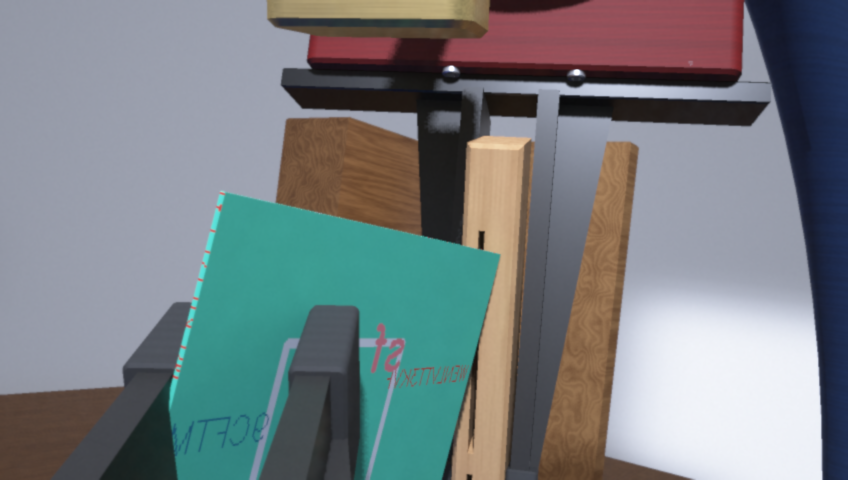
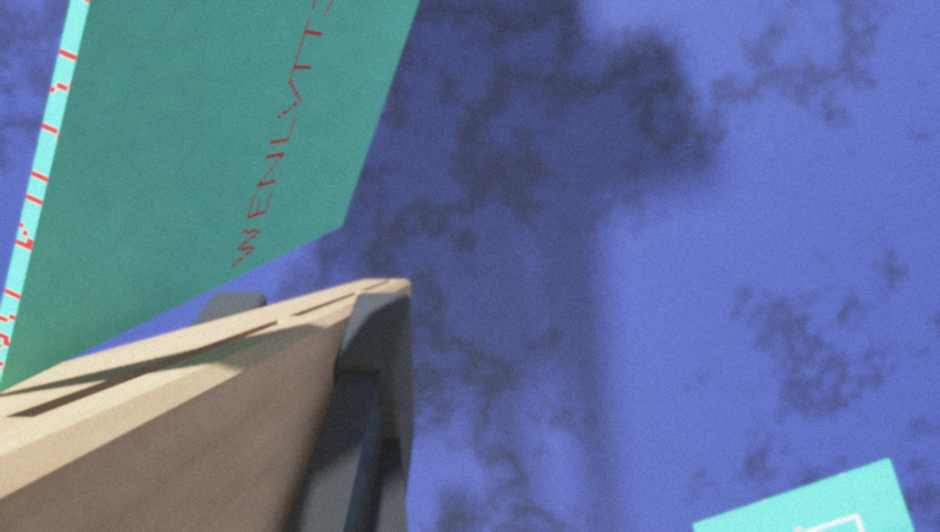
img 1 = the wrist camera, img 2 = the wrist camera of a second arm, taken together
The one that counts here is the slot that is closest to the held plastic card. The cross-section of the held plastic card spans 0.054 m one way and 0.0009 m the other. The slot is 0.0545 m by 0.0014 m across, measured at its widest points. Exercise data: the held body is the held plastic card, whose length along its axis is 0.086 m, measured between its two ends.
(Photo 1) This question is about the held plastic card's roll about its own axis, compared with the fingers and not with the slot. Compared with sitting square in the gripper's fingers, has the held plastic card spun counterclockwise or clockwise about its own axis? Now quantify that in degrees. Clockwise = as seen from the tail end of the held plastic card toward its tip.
clockwise, 16°

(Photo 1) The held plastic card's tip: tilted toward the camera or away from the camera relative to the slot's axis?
away

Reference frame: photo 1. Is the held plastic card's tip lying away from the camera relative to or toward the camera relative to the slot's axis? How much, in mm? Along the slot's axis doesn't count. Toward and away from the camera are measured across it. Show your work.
Photo 1: tip at [469, 368], slot at [475, 345]
Photo 2: tip at [227, 279], slot at [205, 348]
Let g be the gap along the axis, d the offset away from photo 1's camera, and s the offset to the right in photo 1
s ≈ 0.4 mm
In photo 1 it looks 5.4 mm out along the axis: 0.33 g + 0.94 d = 5.4
In photo 2 it looks 5.8 mm out along the axis: 0.99 g + 0.09 d + 0.07 s = 5.8
Solving: g = 5.5 mm, d = 3.8 mm
So: away, 3.8 mm

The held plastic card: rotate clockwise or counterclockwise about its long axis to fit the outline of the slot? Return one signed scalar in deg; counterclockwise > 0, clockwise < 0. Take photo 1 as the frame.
9

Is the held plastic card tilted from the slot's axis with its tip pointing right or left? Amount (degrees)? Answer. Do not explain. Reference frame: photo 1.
right, 24°

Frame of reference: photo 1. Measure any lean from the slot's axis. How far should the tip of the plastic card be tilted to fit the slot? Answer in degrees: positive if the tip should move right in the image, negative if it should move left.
-24°
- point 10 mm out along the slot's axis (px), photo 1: [470, 359]
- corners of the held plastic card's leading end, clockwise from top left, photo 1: [496, 259], [499, 260], [442, 476], [439, 475]
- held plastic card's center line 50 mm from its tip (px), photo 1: [337, 378]
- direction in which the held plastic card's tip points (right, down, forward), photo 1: [0.50, 0.11, 0.86]
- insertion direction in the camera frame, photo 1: [0.18, -0.18, 0.97]
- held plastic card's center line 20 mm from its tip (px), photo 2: [297, 51]
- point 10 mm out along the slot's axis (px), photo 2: [204, 224]
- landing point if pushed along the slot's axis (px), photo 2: [227, 343]
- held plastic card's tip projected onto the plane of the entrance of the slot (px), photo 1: [472, 360]

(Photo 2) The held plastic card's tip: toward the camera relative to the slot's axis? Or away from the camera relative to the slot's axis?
away

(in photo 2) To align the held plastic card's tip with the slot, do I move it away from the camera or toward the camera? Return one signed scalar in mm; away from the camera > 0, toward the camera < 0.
-3.4
